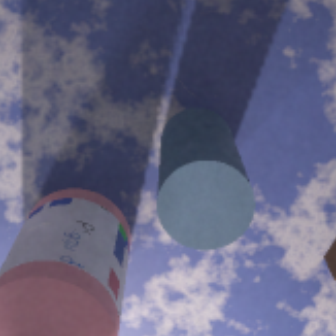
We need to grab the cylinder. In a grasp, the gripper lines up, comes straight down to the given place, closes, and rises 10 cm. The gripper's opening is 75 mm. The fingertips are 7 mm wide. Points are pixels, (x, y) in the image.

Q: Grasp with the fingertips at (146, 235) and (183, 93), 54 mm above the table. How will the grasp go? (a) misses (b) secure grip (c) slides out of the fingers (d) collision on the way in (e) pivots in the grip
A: c
